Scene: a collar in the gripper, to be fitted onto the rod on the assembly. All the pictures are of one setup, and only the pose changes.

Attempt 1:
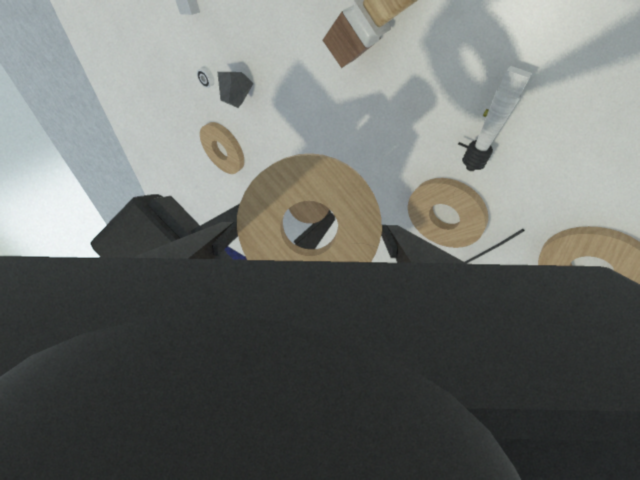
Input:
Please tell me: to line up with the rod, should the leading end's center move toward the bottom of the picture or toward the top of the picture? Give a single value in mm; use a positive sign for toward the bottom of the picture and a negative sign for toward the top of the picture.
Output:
-5

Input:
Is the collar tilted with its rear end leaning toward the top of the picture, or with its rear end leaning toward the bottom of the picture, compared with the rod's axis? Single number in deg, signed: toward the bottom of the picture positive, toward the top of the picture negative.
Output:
4.9

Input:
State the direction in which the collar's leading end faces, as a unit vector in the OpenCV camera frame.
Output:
[0.01, -0.31, 0.95]

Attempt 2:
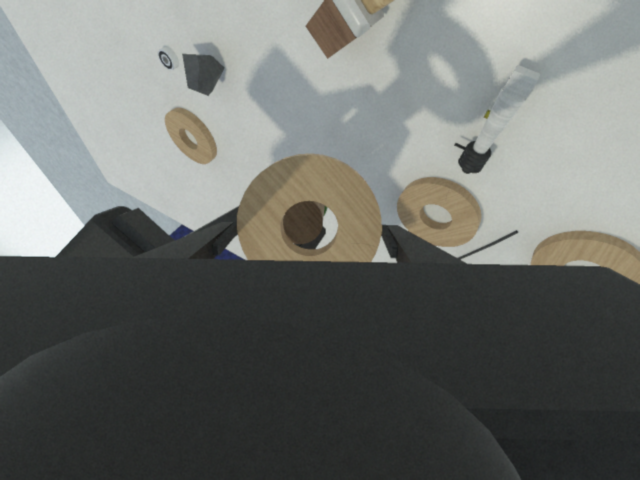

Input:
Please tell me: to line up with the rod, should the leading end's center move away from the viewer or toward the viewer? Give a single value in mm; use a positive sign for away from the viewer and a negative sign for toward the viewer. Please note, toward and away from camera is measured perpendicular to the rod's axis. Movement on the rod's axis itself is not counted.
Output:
3

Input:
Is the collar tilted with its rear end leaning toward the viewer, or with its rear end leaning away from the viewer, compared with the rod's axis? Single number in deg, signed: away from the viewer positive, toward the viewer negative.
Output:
0.0

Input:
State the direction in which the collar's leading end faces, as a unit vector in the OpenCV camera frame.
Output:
[0.01, -0.31, 0.95]

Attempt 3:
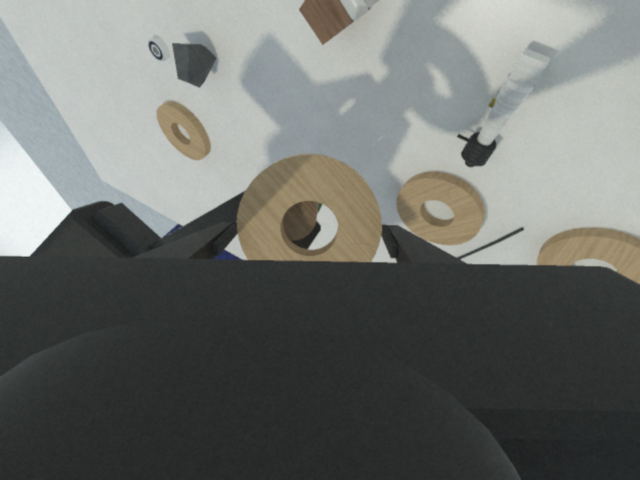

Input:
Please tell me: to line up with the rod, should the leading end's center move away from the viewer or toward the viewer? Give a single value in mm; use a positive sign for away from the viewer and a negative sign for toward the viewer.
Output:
0

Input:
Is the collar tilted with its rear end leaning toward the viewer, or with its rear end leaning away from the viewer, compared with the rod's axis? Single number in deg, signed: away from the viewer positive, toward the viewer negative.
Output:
0.0

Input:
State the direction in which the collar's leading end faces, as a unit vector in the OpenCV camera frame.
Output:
[0.01, -0.31, 0.95]

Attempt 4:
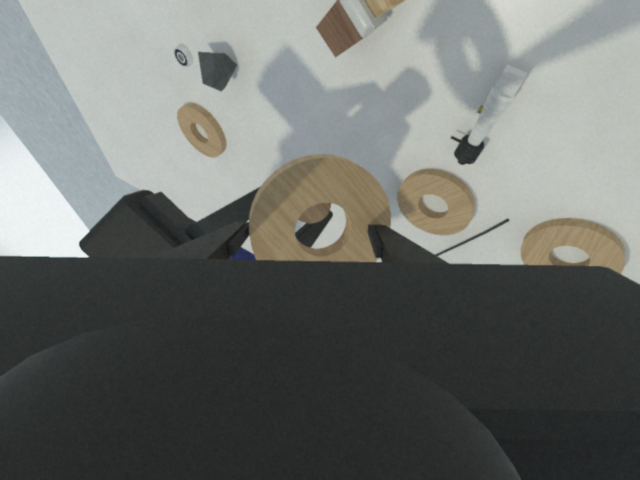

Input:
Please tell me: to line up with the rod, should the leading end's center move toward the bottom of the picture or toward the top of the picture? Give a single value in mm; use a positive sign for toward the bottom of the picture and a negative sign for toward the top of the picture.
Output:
-2

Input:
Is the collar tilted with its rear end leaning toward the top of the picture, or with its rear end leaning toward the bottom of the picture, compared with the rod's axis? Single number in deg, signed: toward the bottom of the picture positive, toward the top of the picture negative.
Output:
5.6

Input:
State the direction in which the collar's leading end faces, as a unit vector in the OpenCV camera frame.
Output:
[-0.24, -0.39, 0.89]

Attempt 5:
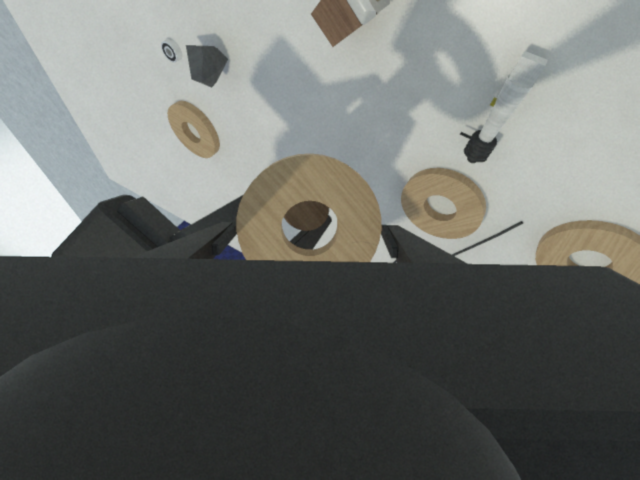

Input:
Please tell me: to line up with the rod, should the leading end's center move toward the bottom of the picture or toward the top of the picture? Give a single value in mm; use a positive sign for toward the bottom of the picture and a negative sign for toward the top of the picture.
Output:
-4

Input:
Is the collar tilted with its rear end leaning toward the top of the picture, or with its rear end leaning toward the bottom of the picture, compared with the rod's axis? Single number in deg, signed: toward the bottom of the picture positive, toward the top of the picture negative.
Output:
-0.2

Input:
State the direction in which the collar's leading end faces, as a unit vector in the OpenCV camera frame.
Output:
[-0.07, -0.30, 0.95]
